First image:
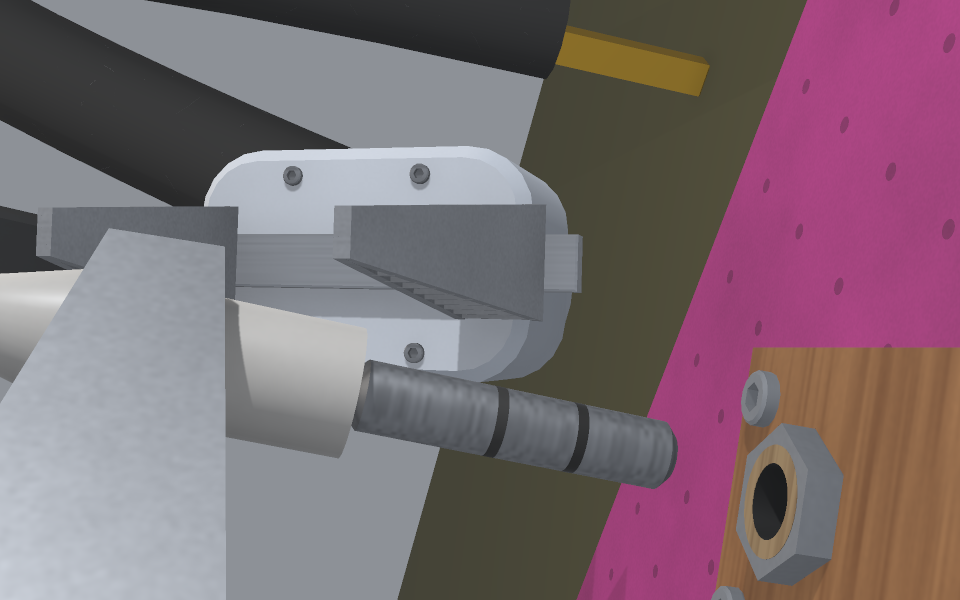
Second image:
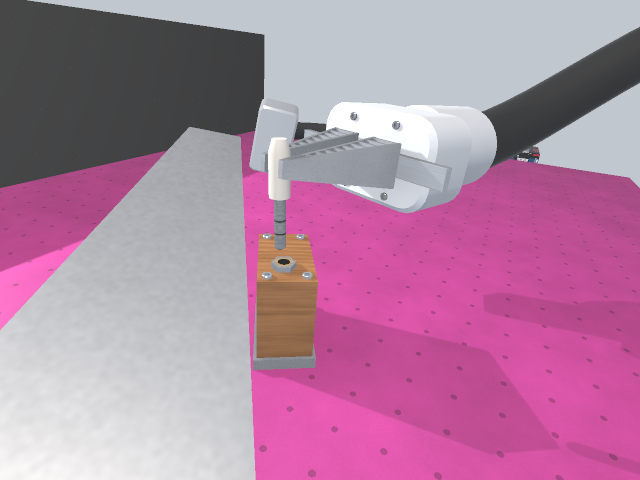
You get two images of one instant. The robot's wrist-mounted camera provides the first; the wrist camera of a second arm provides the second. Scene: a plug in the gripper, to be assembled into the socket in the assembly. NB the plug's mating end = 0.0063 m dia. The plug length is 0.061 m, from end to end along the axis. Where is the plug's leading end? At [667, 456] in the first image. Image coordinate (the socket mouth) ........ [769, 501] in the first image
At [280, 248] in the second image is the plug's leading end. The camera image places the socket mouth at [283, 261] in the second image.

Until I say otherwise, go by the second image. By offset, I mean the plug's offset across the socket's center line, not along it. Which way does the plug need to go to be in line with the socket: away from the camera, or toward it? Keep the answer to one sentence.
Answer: It needs to go away from the camera.
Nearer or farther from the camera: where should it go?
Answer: farther
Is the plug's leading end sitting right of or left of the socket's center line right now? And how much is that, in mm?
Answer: 2.3 mm left
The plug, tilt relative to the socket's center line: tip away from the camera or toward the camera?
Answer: Toward
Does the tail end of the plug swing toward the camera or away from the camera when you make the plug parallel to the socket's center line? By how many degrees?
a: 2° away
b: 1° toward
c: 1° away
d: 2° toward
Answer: d
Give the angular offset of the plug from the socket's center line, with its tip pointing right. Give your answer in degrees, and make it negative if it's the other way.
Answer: 2
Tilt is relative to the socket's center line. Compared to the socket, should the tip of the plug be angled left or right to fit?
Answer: Left.
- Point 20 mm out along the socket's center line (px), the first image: [563, 467]
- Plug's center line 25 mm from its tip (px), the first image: [406, 404]
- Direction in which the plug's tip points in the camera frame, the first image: [0.96, 0.22, 0.20]
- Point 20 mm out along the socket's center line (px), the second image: [285, 230]
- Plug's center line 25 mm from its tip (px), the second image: [279, 205]
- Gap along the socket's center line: 9.8 mm
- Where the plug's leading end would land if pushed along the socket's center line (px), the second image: [279, 263]
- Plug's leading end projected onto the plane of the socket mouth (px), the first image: [765, 473]
